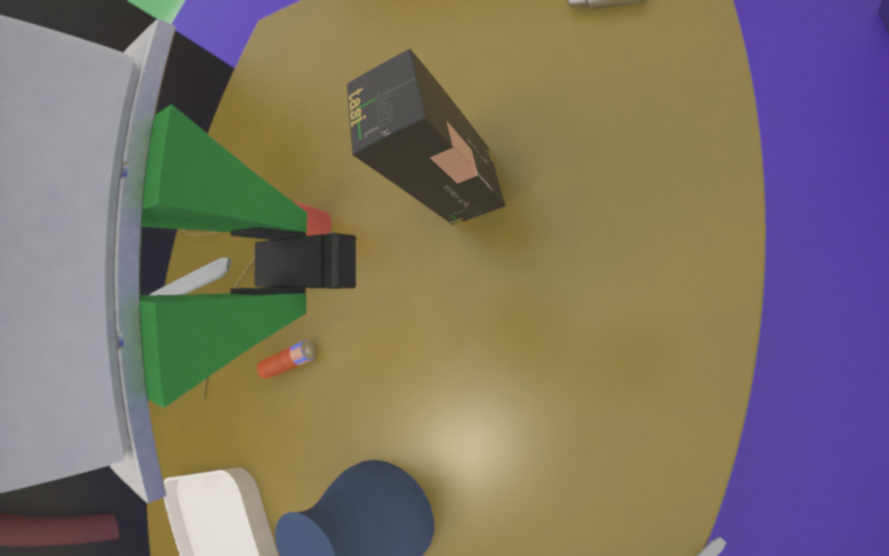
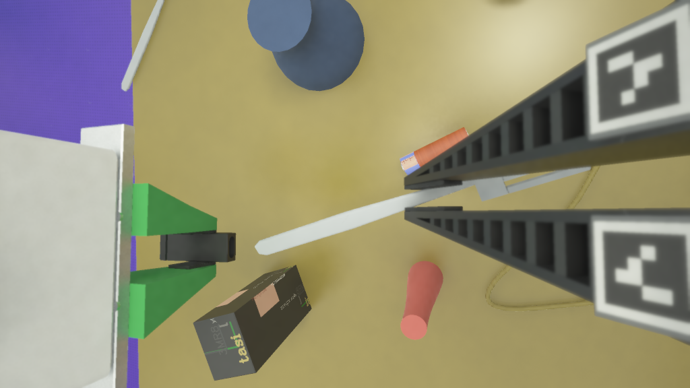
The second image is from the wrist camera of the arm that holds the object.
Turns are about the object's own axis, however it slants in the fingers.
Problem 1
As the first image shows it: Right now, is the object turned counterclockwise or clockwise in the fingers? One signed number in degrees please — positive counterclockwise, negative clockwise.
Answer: -29
